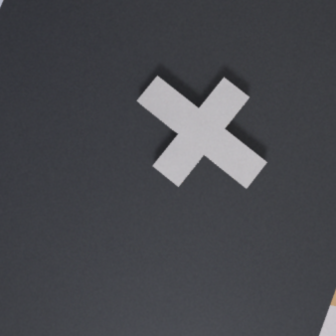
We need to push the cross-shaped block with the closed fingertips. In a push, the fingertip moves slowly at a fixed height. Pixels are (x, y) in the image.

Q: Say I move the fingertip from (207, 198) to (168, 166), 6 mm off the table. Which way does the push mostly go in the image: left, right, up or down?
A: left

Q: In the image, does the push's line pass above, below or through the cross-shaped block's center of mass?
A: Below it

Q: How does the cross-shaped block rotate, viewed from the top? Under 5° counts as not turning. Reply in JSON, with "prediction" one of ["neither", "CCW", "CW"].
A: {"prediction": "CW"}
